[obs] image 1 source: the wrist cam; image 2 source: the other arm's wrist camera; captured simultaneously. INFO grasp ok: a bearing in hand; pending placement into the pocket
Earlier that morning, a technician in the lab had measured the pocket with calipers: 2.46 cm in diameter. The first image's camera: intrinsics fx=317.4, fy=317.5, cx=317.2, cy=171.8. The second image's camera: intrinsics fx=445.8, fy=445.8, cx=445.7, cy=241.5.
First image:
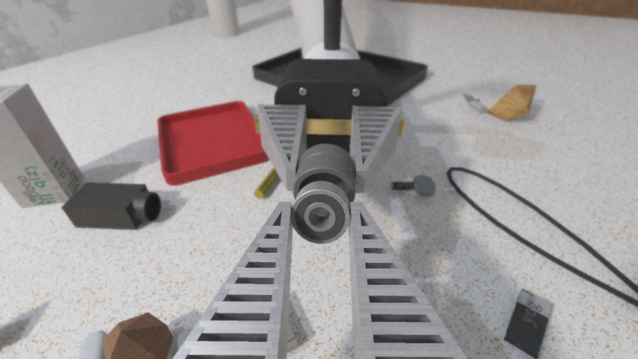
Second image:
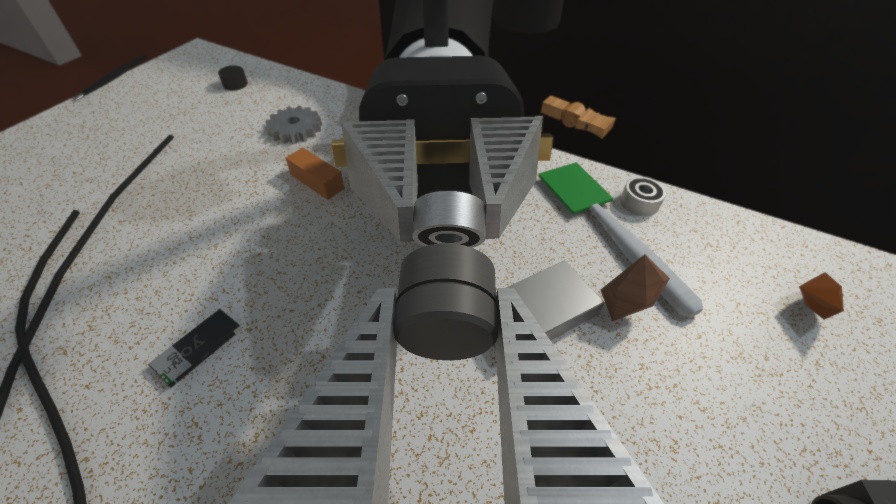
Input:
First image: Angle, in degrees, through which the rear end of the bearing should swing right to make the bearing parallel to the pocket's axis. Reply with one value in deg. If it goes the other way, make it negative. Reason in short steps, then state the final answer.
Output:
Leading end at (322, 207)
10 mm back along its center line: (320, 216)
If it were straight, that would be at (320, 222)
The difference has a component of 0.8 px left
At about 2.42 px/mm, that's 0.8 / 2.42 = 0.3 mm
Its rear end leans asin(0.3 / 10) = 2° that way, so its leading end points right
Answer: 2
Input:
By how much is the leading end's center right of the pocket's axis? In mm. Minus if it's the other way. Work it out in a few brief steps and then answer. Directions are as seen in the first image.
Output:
Leading end at (322, 207), pocket at (323, 194)
Gap along the axis ≈ 11.8 mm
Pushed straight in, it lands at (323, 190)
Its miss has a component of 0.4 px left
Scale that way ≈ 2.11 px/mm
Offset = 0.4 / 2.11 = 0.2 mm
Answer: -0.2
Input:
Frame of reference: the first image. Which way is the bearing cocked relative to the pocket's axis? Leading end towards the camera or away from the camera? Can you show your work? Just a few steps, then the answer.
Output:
Leading end at (322, 207)
10 mm back along its center line: (320, 216)
If it were straight, that would be at (320, 222)
The difference has a component of 5.5 px towards the camera
At about 1.8 px/mm, that's 5.5 / 1.8 = 3.1 mm
Its rear end leans asin(3.1 / 10) = 18° that way, so its leading end points away from the camera
Answer: away
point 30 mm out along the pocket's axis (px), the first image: (318, 240)
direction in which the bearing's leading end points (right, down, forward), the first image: [0.09, -0.27, 0.96]
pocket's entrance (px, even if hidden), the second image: (447, 271)
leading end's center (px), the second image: (448, 238)
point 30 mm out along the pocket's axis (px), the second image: (449, 202)
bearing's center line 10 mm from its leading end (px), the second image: (449, 210)
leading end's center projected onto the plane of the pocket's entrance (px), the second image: (447, 267)
